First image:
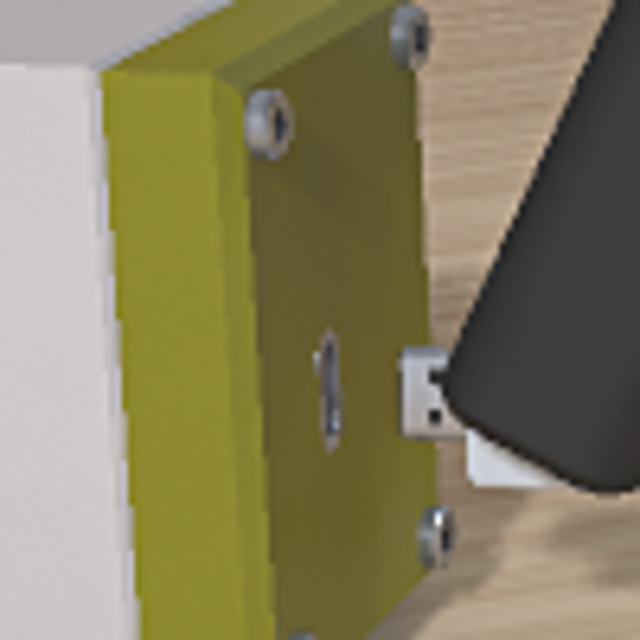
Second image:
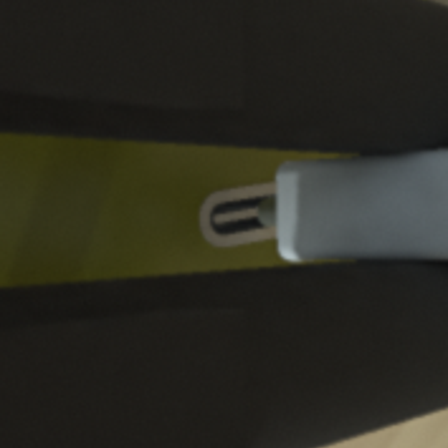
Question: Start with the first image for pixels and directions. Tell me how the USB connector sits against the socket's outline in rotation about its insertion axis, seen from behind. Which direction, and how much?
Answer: Clockwise, 8 degrees
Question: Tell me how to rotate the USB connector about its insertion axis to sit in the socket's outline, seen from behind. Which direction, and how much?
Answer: Counterclockwise, 8 degrees
